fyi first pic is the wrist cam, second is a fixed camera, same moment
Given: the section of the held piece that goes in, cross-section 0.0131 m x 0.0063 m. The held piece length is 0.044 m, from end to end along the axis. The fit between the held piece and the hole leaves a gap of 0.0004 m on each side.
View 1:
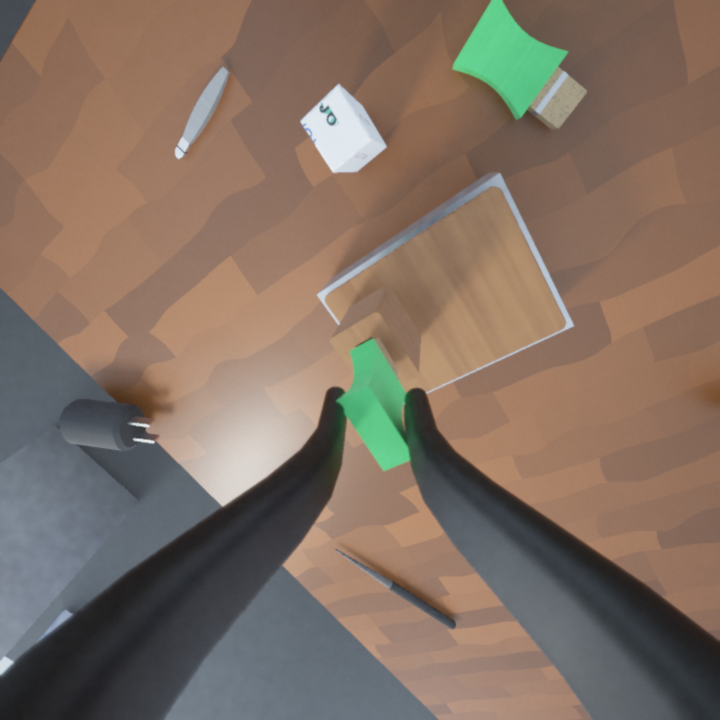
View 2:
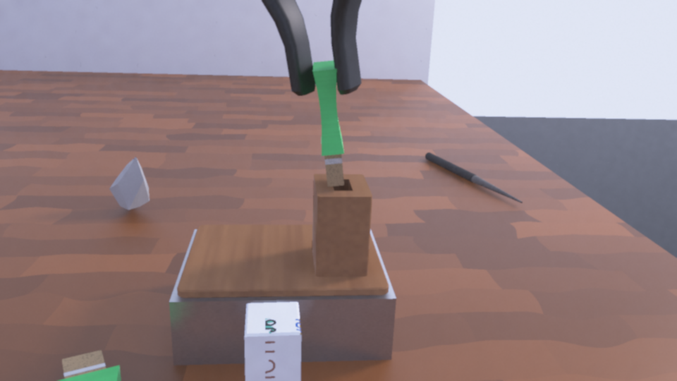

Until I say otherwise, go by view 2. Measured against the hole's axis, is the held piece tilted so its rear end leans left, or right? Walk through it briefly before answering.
Tip at (335, 180)
30 mm back along its center line: (328, 103)
If it were straight, that would be at (338, 103)
The difference has a component of 10.1 px left
At about 2.72 px/mm, that's 10.1 / 2.72 = 3.7 mm
Its rear end leans asin(3.7 / 30) = 7° that way, so its tip points right
Answer: left

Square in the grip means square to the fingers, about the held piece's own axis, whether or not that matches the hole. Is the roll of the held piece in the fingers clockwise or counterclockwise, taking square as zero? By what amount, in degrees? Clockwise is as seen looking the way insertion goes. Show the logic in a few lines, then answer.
Across its tip, its midline runs from (327, 181) to (343, 179)
Square in the fingers, that would run from (328, 179) to (342, 181)
So it's rolled about 31° counterclockwise
Answer: 31° counterclockwise

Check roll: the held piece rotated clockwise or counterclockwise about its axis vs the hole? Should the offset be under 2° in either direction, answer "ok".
clockwise
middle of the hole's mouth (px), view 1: (374, 357)
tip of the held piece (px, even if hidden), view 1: (380, 356)
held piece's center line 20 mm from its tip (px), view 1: (378, 383)
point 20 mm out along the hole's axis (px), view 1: (365, 387)
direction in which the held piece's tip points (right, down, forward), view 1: [0.07, -0.39, 0.92]
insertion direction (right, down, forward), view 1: [0.17, -0.45, 0.87]
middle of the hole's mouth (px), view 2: (341, 184)
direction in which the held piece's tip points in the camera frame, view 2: [0.09, 0.93, 0.35]
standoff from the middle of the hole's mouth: 1.7 mm
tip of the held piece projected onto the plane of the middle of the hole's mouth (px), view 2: (335, 184)
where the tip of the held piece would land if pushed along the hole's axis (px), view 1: (380, 354)
